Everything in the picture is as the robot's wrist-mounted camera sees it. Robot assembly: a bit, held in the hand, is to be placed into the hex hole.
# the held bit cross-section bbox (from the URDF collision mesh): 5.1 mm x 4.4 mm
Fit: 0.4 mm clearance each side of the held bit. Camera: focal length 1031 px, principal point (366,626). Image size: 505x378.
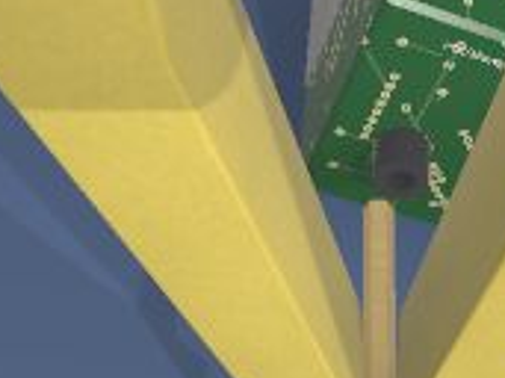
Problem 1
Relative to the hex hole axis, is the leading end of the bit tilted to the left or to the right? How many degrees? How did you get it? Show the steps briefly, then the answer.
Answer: Leading end at (378,208)
30 mm back along its center line: (379,369)
If it were straight, that would be at (367,375)
The difference has a component of 11.6 px to the right
At about 6.47 px/mm, that's 11.6 / 6.47 = 1.8 mm
Its tail end leans asin(1.8 / 30) = 3° that way, so its leading end points to the left
Answer: 3 deg left

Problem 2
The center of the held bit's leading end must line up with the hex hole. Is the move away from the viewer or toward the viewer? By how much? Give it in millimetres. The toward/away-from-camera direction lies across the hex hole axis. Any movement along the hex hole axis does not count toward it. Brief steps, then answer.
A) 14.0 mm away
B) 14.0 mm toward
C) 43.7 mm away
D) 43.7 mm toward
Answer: Leading end at (378,208), hex hole at (400,181)
Gap along the axis ≈ 16.2 mm
Pushed straight in, it lands at (384,123)
Its miss has a component of 56.2 px toward the viewer
Scale that way ≈ 4.0 px/mm
Offset = 56.2 / 4.0 = 14.0 mm
Answer: A

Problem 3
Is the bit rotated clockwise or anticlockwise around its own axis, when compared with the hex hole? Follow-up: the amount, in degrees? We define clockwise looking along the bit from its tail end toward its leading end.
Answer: Hard to tell from this view: probably between 10 deg anticlockwise and 46 deg anticlockwise. I'd look again from closer, or from another side.
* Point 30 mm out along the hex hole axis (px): (391,331)
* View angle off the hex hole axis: 52 deg
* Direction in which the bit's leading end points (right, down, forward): [0.00, -0.95, 0.31]
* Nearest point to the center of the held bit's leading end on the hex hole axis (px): (395,260)
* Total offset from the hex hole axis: 14.5 mm
